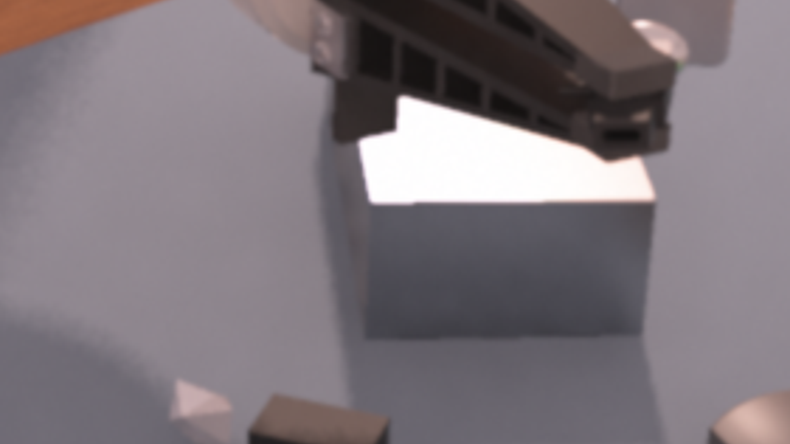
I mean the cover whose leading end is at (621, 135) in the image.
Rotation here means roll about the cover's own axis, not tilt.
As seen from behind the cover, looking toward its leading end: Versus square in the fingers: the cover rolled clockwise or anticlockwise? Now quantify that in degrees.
Clockwise, 7 degrees
